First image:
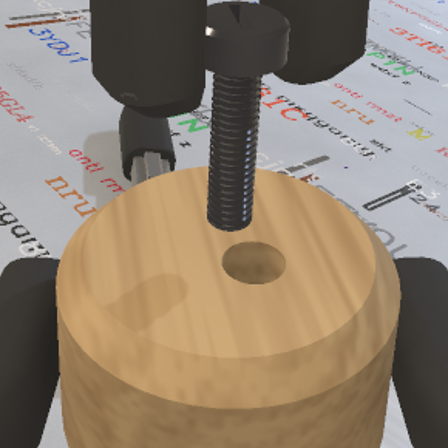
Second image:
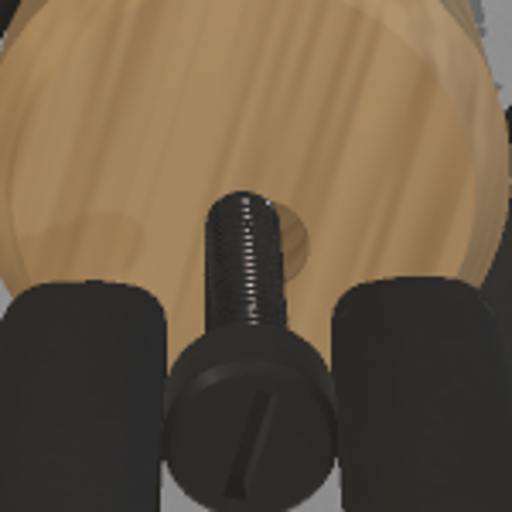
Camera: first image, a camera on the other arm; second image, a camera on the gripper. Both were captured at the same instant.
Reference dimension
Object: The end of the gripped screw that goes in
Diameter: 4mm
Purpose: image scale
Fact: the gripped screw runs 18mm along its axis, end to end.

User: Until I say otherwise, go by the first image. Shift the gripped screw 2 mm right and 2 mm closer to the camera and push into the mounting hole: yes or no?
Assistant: Yes. It's already straight, so go ahead.
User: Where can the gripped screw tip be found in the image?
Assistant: (229, 218)
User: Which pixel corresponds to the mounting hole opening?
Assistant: (253, 262)
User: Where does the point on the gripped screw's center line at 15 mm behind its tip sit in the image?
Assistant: (238, 58)
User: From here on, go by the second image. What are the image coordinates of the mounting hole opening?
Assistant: (259, 245)
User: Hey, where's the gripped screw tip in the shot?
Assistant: (242, 223)
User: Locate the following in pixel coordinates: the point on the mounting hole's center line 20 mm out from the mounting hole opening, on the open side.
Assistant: (264, 485)
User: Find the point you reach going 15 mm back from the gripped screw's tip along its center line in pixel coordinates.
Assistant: (249, 396)
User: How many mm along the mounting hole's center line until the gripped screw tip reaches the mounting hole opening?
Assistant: 3 mm
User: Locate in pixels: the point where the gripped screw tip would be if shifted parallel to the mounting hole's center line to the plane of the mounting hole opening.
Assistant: (242, 197)
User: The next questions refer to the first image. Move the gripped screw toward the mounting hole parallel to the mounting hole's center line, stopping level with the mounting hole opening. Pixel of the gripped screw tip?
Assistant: (228, 245)
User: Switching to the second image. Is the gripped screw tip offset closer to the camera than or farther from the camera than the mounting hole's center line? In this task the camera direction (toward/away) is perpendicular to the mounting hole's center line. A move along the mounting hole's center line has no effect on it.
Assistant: closer
